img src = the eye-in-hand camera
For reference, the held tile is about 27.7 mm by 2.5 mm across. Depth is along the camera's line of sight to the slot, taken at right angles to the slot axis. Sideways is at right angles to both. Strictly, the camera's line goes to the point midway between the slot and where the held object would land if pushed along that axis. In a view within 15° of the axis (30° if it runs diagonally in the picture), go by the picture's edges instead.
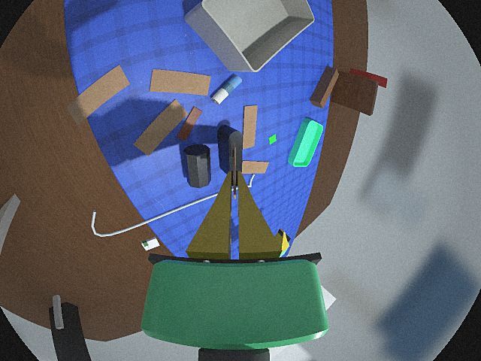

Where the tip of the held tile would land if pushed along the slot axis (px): [230, 148]
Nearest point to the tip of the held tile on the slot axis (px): [238, 160]
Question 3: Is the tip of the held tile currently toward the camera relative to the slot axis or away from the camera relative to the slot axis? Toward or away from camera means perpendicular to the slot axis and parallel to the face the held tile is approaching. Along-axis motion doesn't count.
Toward
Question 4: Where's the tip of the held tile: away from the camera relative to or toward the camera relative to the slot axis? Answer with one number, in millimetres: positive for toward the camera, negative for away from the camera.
16.1
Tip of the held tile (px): [234, 151]
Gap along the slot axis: 11.0 mm
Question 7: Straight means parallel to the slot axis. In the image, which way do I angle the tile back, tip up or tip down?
Tip down
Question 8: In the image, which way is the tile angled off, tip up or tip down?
Tip up
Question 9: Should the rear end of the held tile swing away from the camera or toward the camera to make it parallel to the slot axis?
Away
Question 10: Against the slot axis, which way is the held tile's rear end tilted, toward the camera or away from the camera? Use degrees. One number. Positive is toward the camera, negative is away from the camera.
25.2
